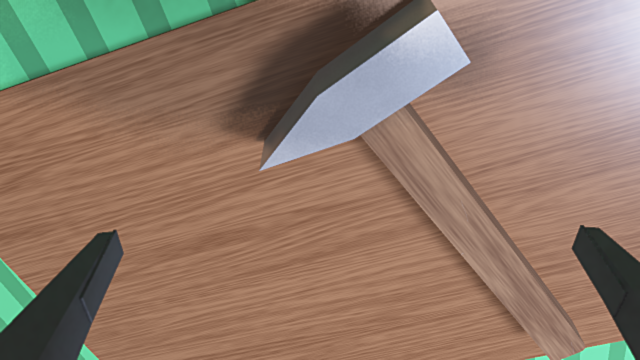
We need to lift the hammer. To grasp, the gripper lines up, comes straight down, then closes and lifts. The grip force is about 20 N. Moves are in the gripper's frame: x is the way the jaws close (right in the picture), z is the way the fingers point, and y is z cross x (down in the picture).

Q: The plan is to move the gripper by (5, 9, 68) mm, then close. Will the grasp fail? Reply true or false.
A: true

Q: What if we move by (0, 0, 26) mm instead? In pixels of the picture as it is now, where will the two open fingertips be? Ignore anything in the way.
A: (150, 177) and (535, 173)

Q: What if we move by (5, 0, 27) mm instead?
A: (169, 176) and (553, 172)
